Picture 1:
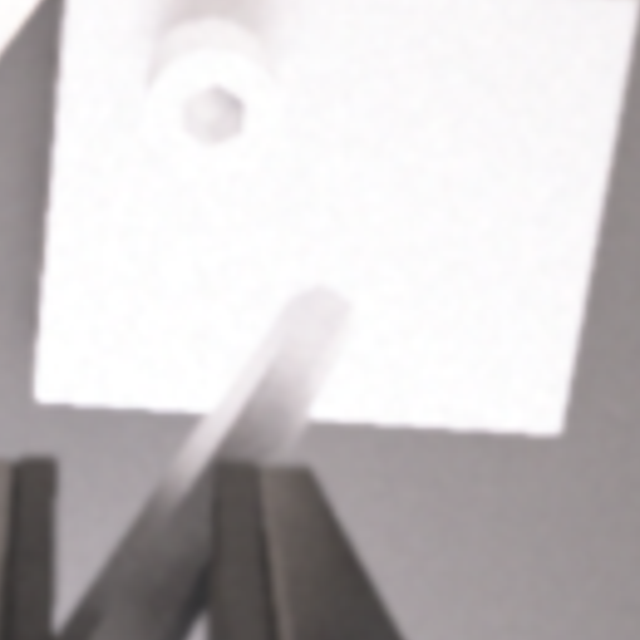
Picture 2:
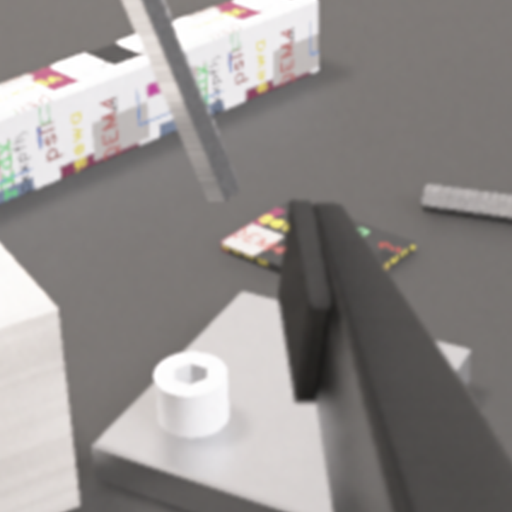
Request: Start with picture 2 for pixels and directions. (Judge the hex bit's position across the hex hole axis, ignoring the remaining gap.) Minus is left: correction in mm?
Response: -7 mm
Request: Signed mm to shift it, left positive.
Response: 7 mm
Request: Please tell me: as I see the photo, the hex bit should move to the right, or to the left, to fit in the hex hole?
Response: To the left
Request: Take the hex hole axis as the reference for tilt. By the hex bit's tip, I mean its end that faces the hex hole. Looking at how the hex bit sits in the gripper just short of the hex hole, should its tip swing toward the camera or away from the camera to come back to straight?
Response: Its tip should swing 8° toward the camera.
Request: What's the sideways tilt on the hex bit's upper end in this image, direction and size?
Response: Left, 17°
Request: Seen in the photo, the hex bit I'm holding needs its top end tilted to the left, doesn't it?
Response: No
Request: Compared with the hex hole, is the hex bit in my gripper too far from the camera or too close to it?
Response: It's too far from the camera.
